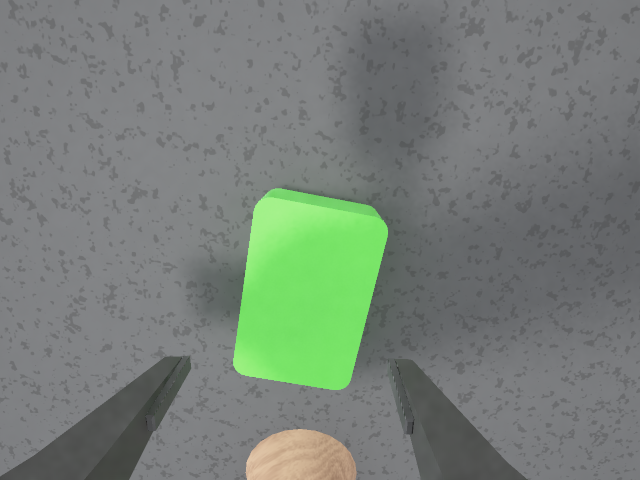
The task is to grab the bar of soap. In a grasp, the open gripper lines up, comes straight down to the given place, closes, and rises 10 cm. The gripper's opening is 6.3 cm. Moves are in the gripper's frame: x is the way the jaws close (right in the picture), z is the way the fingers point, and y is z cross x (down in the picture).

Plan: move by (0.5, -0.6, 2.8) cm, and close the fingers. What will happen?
The fingers miss it, and close on air.

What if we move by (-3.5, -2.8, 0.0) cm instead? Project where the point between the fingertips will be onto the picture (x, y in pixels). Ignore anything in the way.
(169, 280)

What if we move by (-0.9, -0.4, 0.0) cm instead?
(259, 351)
